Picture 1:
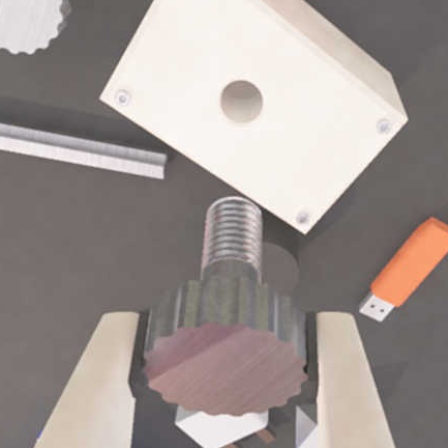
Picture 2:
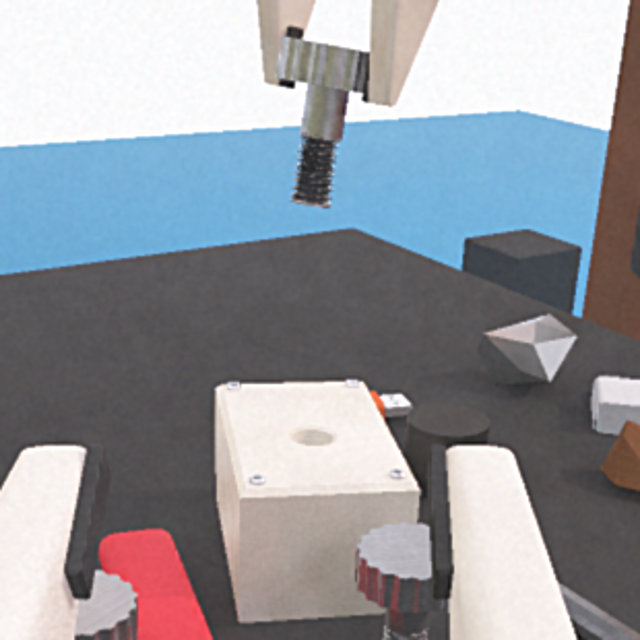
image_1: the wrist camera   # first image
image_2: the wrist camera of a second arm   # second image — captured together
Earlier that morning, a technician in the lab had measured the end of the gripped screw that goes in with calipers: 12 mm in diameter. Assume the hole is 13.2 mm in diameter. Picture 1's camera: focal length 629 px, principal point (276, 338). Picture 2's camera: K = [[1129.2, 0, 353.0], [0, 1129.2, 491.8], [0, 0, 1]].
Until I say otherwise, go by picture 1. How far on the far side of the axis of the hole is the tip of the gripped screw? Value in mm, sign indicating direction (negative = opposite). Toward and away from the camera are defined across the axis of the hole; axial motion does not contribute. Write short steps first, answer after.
Picture 1: tip at (234, 216), hole at (241, 103)
Picture 2: tip at (310, 204), hole at (313, 435)
Let g be the gap along the axis, d the offset away from picture 1's camera, and s the offset to the right in picture 1
s ≈ 1.6 mm
In picture 1 it looks 22.6 mm out along the axis: 0.36 g + 0.93 d - 0.01 s = 22.6
In picture 2 it looks 63.6 mm out along the axis: 0.91 g + 0.26 d + 0.33 s = 63.6
Solving: g = 70.1 mm, d = -2.8 mm
So: -2.8
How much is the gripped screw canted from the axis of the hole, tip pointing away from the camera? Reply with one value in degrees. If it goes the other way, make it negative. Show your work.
Tip at (234, 216)
30 mm back along its center line: (228, 325)
If it were straight, that would be at (225, 303)
The difference has a component of 23.8 px further from the camera
At about 4.27 px/mm, that's 23.8 / 4.27 = 5.6 mm
Its back end leans asin(5.6 / 30) = 11° that way, so its tip points nearer to the camera
So: -11
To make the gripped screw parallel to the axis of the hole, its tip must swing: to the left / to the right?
Right
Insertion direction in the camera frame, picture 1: [0.01, -0.66, 0.75]
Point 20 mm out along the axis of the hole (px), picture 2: (315, 374)
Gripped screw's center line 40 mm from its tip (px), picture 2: (334, 51)
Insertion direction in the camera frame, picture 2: [-0.05, 0.89, 0.46]
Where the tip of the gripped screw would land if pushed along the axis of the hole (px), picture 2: (302, 435)
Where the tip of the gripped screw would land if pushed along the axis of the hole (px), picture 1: (247, 94)
